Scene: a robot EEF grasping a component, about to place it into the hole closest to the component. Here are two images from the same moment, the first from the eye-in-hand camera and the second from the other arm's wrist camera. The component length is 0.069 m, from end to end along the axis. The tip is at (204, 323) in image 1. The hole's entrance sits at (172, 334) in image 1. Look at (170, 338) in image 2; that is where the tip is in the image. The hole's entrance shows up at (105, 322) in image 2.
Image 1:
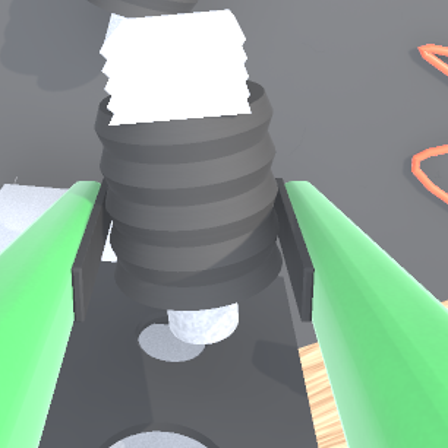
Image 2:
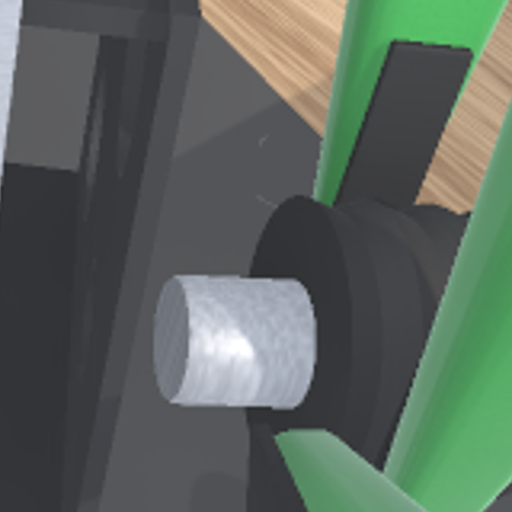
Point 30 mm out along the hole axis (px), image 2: (337, 350)
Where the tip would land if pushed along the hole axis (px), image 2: (109, 331)
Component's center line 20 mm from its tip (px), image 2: (324, 345)
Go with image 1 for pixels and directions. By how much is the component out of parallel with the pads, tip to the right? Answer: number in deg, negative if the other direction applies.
5
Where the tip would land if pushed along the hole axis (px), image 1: (201, 350)
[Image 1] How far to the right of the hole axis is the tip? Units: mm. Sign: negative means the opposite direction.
7.1
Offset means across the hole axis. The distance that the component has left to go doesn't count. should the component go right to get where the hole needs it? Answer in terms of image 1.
no
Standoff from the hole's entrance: 7.6 mm
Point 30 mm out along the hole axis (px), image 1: (182, 223)
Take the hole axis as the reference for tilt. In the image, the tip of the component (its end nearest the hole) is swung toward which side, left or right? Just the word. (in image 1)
right
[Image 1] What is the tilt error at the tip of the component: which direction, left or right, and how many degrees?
Right, 10°
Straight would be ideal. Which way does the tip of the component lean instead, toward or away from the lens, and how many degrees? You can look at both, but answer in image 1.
Toward the lens, 3°
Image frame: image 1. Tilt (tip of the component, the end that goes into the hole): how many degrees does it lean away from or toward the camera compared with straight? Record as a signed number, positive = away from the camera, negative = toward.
-3°
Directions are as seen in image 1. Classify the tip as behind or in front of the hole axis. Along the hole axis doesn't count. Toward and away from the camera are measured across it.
In front
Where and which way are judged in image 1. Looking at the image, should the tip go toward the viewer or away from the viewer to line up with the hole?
Away
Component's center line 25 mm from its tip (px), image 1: (194, 223)
